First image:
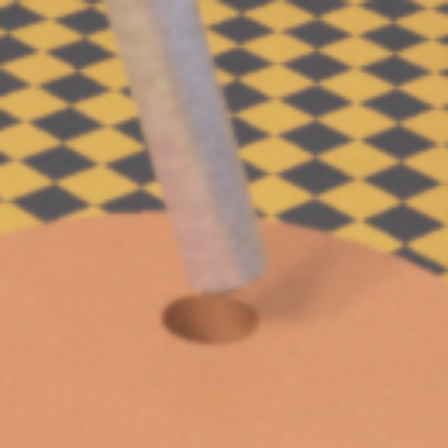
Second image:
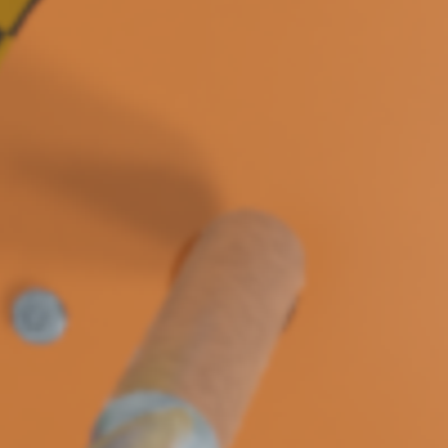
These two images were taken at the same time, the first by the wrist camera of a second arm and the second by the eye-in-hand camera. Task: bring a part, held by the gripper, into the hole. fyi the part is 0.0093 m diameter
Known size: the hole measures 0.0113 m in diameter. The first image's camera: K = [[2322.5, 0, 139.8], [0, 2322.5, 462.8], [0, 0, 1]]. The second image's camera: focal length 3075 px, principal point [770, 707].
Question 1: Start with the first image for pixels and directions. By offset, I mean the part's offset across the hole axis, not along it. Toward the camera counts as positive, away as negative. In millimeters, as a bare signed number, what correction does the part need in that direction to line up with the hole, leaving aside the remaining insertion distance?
-4

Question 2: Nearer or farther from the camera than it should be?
nearer

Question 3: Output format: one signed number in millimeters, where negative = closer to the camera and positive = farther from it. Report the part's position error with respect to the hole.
-4

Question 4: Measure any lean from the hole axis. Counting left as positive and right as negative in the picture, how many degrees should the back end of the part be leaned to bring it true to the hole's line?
-17°

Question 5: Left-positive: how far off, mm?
-2 mm

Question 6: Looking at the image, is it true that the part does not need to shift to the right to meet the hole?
Yes

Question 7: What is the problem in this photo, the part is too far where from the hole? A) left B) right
B
